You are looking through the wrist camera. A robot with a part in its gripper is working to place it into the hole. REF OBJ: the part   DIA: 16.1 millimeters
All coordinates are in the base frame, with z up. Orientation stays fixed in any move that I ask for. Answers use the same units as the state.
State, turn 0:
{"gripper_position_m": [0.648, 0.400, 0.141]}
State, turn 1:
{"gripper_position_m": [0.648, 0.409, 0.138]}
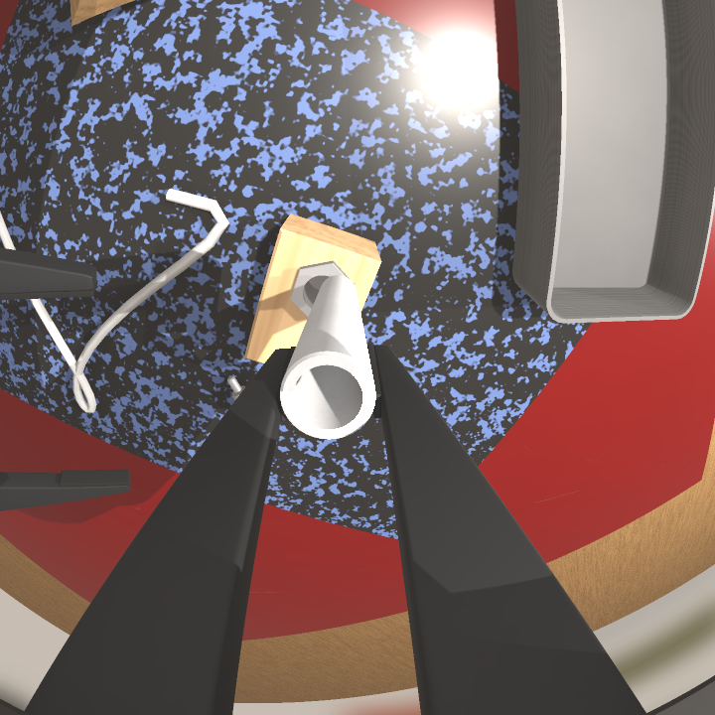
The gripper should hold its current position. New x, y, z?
[0.648, 0.409, 0.138]
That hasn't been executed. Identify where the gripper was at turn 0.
[0.648, 0.400, 0.141]
